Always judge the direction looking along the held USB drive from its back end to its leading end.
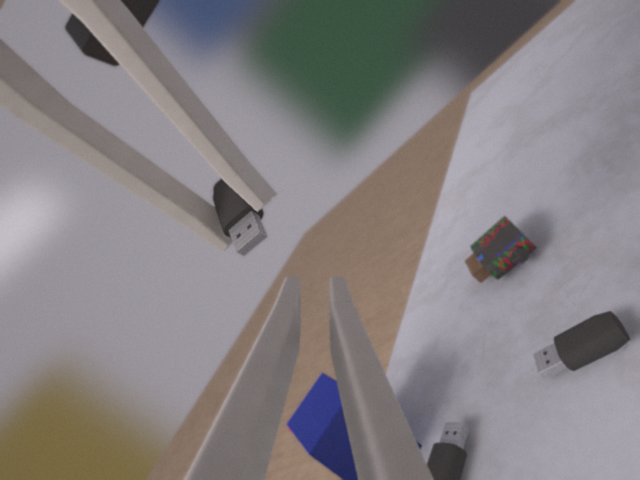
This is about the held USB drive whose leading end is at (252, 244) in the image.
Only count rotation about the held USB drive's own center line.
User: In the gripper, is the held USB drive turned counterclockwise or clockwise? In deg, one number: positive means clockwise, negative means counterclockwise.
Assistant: -10
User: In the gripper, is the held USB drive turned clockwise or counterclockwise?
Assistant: Counterclockwise
